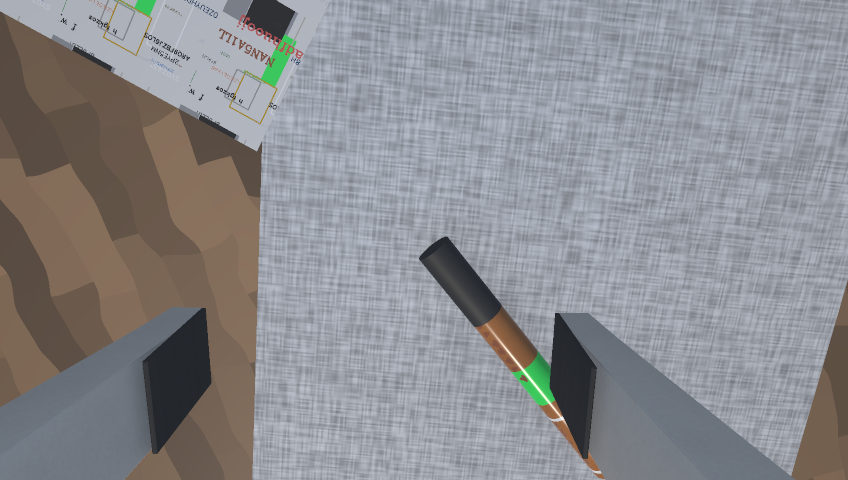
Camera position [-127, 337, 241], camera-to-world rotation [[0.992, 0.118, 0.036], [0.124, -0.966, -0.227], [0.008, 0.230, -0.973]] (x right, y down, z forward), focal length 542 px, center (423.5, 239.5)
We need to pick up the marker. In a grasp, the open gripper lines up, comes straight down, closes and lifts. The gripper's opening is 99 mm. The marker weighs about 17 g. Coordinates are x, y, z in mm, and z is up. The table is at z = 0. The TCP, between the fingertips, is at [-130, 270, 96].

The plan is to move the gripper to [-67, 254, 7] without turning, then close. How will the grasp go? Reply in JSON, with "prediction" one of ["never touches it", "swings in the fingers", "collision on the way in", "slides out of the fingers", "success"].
{"prediction": "success"}

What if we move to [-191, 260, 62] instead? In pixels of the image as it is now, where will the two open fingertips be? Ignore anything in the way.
[70, 312] and [354, 316]

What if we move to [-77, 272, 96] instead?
[392, 360] and [730, 364]
